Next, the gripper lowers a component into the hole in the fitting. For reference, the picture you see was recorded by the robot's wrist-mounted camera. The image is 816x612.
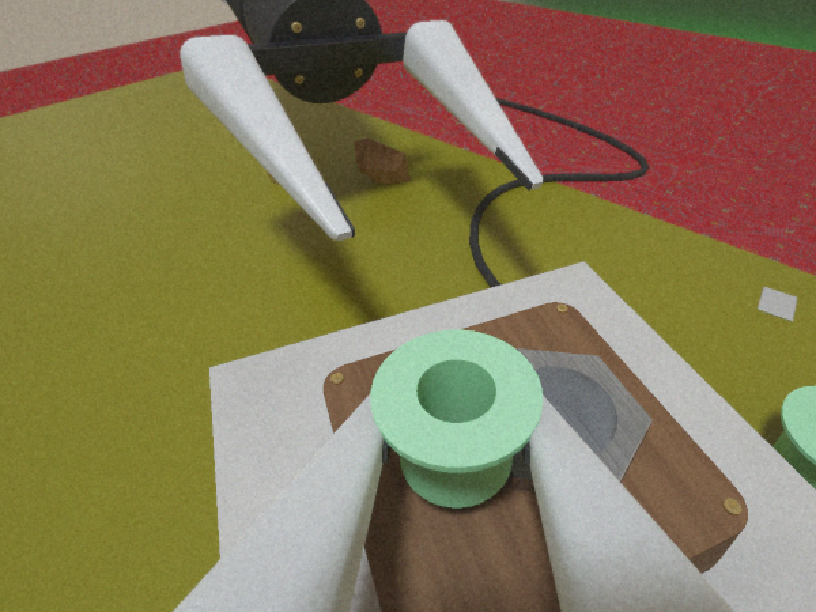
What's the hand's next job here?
Move the component 27.5 mm to the right and 20.5 mm further from the camera. Then slide it straight in.
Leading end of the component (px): (456, 453)
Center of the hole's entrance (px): (560, 409)
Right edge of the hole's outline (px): (617, 418)
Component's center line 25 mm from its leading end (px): (456, 393)
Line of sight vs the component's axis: 33°
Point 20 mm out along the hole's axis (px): (570, 364)
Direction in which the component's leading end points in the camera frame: [0.01, 0.80, 0.60]

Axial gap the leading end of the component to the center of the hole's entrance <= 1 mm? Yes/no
Yes
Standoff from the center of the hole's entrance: 0.7 mm
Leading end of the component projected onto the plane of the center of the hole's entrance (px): (456, 454)
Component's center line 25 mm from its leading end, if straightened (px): (456, 396)
